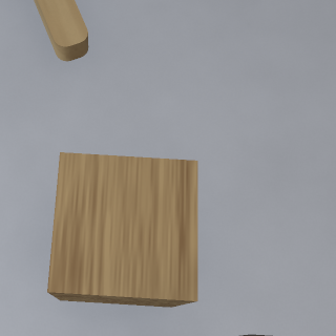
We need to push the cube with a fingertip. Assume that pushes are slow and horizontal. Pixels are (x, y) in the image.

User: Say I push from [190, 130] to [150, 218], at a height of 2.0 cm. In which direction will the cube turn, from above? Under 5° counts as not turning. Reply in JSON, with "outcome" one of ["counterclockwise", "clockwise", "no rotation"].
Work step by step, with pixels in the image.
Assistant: In the image, it goes mostly down.
The center of mass is at [121, 238].
The push's line passes right of the center of mass.
Pushing down, right of the center of mass, turns it clockwise.
Answer: {"outcome": "clockwise"}
